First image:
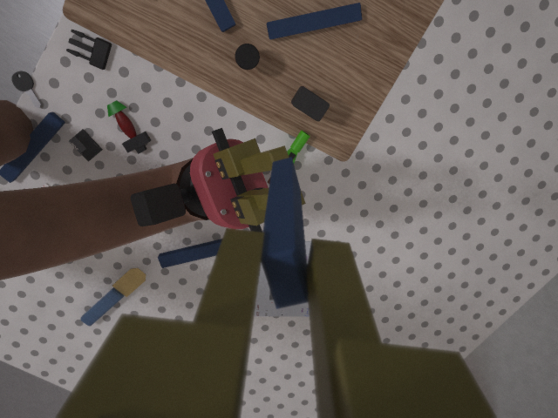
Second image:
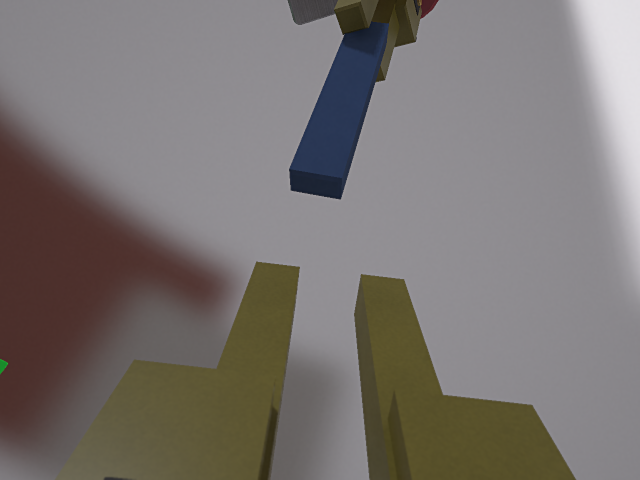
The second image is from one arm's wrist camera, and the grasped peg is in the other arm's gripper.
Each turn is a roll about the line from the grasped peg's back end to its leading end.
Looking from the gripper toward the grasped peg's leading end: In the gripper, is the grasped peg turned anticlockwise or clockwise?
anticlockwise

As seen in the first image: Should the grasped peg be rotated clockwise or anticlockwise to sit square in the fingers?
clockwise

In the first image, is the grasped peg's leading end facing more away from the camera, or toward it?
away

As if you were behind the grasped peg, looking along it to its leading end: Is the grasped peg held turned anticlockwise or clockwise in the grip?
anticlockwise
